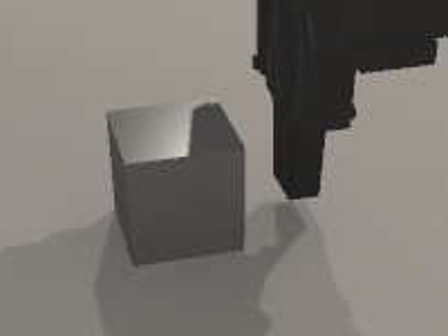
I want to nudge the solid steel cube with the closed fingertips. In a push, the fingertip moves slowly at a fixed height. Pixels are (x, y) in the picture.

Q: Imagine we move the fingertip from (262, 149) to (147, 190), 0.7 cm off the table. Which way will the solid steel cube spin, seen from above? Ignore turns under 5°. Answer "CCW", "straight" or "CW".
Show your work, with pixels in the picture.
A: In the picture, it goes mostly left.
The center of mass is at (175, 180). Projected to the push's height, it's at (176, 210).
The push's line passes above the center of mass.
Pushing left, above the center of mass, turns it counterclockwise.
Answer: CCW
